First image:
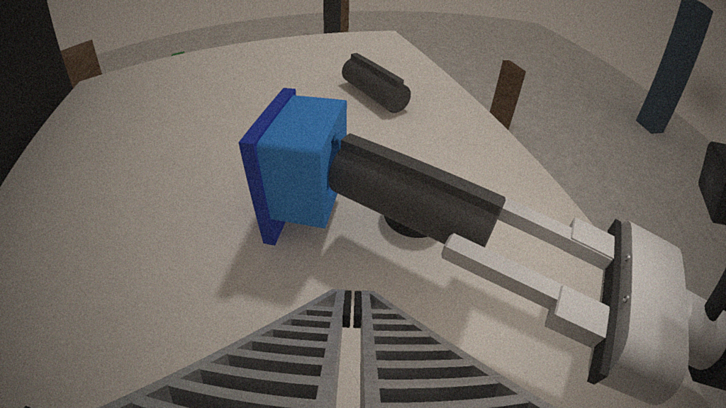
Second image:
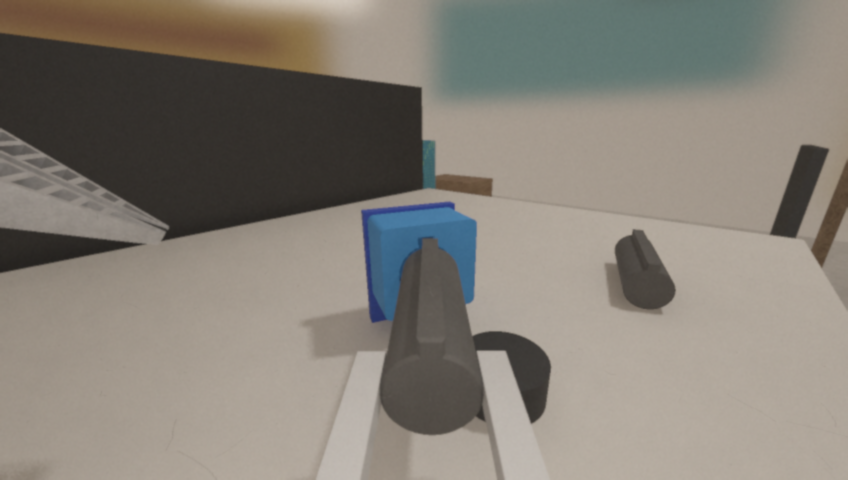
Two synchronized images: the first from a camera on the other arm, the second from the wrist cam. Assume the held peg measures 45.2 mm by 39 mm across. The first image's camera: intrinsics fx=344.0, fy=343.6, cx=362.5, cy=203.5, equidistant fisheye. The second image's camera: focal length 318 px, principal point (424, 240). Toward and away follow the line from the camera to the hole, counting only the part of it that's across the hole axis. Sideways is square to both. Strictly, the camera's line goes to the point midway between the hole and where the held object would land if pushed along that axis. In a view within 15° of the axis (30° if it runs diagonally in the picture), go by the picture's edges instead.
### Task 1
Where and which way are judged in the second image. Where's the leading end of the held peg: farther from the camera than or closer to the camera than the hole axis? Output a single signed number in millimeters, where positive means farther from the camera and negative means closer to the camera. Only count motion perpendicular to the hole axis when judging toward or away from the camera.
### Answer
-1.9
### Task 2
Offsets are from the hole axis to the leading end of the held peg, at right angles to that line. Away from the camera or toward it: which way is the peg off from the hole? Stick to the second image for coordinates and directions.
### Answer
toward
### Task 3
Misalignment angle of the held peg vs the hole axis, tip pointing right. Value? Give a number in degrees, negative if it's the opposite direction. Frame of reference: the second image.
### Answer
17
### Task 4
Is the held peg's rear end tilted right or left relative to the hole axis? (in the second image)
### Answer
left
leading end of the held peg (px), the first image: (343, 166)
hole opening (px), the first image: (334, 167)
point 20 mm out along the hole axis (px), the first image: (361, 171)
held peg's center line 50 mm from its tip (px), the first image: (406, 193)
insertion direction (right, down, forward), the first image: [-0.98, -0.15, 0.10]
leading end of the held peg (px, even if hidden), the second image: (430, 272)
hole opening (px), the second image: (426, 272)
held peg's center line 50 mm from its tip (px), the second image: (430, 310)
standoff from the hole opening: 7.0 mm
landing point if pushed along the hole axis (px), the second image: (426, 269)
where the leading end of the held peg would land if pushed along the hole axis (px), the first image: (334, 164)
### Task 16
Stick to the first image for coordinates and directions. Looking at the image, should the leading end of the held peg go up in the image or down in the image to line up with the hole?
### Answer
down
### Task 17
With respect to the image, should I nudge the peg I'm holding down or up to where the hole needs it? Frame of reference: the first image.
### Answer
down
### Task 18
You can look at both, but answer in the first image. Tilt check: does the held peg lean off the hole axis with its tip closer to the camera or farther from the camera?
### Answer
farther
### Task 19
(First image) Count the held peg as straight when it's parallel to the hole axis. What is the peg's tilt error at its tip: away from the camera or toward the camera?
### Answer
The tip is off by 18° away from the camera.
